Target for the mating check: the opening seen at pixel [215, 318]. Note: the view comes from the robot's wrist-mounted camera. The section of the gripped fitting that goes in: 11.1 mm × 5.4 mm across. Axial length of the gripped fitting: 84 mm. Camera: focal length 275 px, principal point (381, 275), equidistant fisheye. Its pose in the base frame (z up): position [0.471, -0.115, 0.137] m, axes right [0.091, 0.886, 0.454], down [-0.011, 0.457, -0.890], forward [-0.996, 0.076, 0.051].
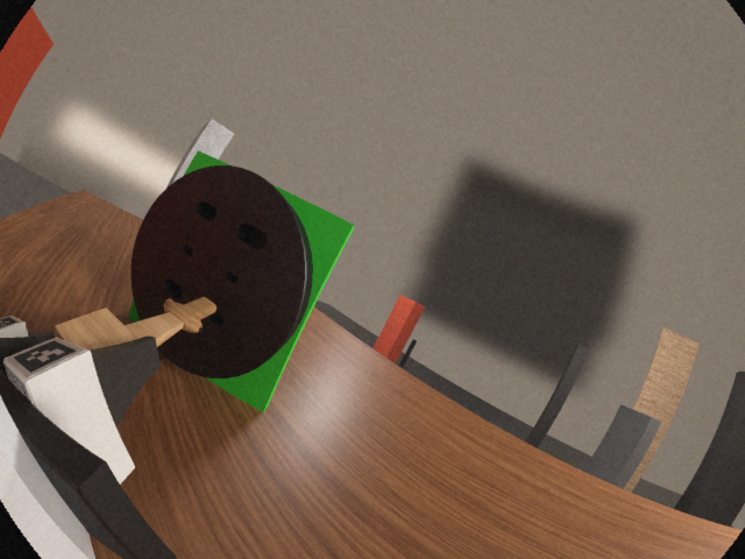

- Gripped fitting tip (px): (208, 304)
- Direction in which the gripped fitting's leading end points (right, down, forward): [-0.03, -0.15, 0.99]
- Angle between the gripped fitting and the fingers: 1.4°
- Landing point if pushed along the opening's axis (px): (218, 303)
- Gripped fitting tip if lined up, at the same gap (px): (205, 321)

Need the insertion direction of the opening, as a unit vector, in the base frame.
[-1.00, 0.00, 0.00]

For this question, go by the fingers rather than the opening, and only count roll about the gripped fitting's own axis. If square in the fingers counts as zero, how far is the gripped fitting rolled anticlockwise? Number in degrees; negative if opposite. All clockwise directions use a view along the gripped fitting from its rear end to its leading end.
-27.1

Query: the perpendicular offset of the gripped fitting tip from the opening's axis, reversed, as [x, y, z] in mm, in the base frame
[0.0, 1.9, -8.6]

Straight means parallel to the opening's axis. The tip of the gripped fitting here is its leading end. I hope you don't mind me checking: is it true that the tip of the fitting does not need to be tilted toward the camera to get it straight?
Yes

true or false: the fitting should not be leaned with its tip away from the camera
false

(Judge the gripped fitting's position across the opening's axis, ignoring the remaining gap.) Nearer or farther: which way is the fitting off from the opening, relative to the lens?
Nearer

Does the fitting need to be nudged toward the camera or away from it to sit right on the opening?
Away from it

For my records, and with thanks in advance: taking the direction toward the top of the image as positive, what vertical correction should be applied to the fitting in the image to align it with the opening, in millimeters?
-7.8 mm

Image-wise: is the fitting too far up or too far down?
Too far up

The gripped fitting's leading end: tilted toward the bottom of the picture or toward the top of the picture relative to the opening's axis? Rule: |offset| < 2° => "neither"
Up
